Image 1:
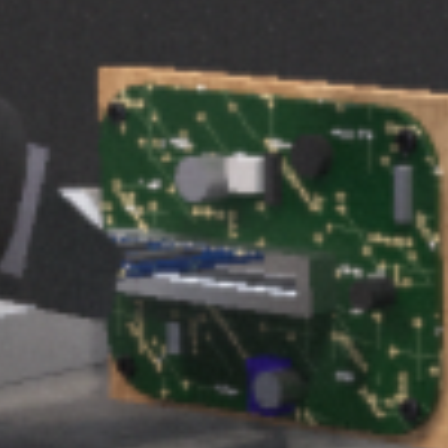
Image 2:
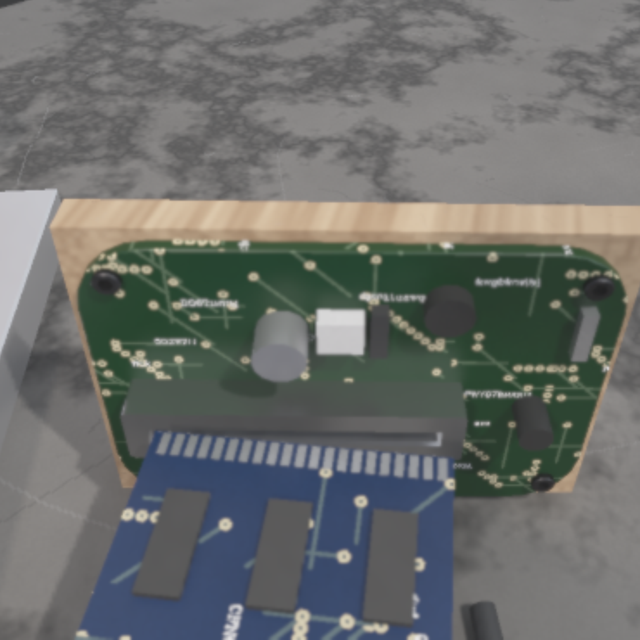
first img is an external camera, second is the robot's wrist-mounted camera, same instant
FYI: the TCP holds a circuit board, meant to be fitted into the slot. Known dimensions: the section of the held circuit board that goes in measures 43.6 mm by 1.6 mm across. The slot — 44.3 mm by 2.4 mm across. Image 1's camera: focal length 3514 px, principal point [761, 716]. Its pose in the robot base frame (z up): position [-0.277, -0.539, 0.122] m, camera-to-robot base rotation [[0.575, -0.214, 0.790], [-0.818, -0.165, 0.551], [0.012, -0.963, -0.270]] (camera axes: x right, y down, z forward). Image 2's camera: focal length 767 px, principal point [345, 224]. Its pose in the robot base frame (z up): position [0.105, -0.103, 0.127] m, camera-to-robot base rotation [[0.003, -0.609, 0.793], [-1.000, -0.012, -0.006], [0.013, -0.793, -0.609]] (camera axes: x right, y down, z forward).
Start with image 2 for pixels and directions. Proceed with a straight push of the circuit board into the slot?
Not yet. Tilt the circuit board's tail end 6.6 degrees to the right, pivoting on its tip. Move the circuit board 1 mm to the left and 6 mm further from the camera. Then slide it straight in.
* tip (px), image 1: [183, 247]
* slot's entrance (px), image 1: [200, 273]
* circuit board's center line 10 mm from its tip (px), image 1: [138, 252]
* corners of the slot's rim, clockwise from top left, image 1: [111, 255], [292, 278], [292, 292], [112, 268]
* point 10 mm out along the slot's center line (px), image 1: [160, 279]
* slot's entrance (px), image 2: [295, 438]
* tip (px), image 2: [302, 446]
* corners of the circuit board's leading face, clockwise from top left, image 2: [157, 429], [451, 456], [451, 463], [159, 436]
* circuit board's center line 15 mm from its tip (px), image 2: [283, 542]
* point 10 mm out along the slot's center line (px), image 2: [291, 495]
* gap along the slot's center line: 6 mm
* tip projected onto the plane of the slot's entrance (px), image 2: [303, 415]
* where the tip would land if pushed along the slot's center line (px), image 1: [205, 243]
